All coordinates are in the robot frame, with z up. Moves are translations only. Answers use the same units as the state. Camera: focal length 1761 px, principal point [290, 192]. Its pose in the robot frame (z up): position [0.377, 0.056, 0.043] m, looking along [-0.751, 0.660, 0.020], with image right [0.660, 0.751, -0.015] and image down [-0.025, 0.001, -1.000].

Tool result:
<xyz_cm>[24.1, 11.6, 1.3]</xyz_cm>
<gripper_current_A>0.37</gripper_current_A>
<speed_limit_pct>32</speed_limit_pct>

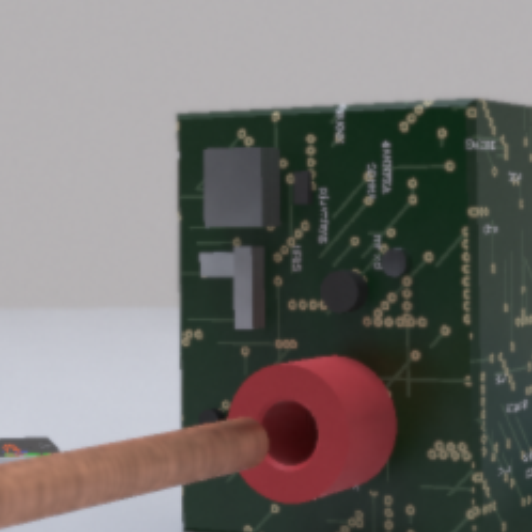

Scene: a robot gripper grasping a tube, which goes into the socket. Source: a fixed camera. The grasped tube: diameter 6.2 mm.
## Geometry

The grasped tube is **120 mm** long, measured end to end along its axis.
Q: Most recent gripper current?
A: 0.37 A
